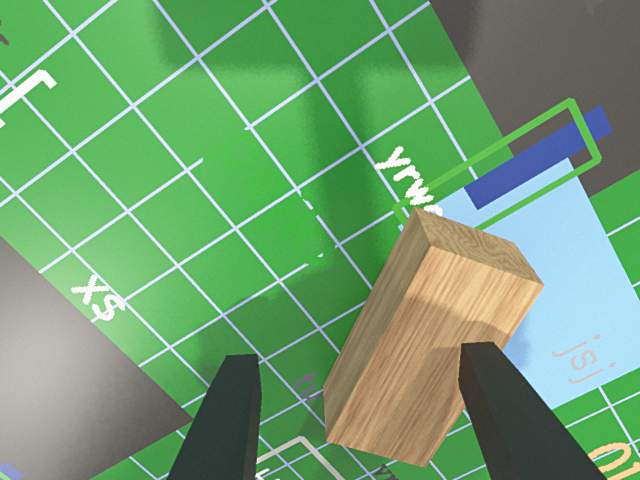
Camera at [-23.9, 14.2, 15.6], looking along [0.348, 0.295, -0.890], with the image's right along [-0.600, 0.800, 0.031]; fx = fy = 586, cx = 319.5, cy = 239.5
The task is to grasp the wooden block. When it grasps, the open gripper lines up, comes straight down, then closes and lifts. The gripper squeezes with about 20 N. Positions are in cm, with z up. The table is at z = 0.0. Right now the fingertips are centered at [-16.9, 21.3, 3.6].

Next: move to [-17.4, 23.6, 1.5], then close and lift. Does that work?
Yes.
